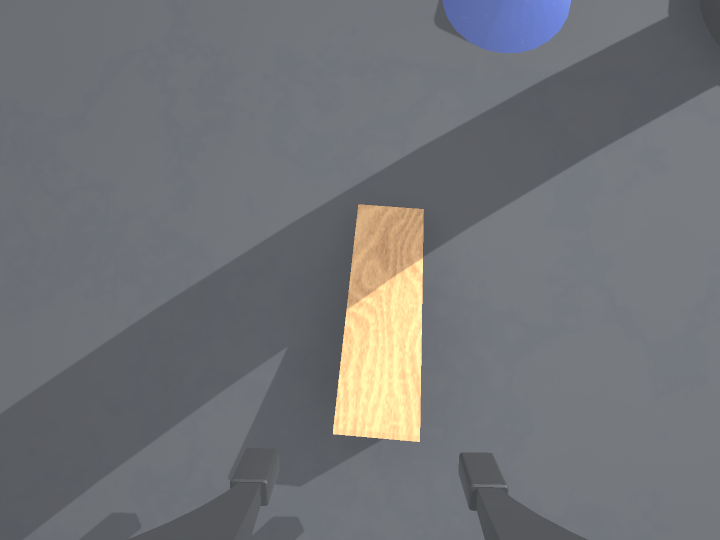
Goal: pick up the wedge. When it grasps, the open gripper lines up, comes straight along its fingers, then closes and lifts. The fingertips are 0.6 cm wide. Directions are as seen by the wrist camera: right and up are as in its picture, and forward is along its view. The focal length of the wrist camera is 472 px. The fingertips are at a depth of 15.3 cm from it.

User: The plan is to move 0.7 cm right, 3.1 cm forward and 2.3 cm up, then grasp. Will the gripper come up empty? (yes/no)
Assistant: no
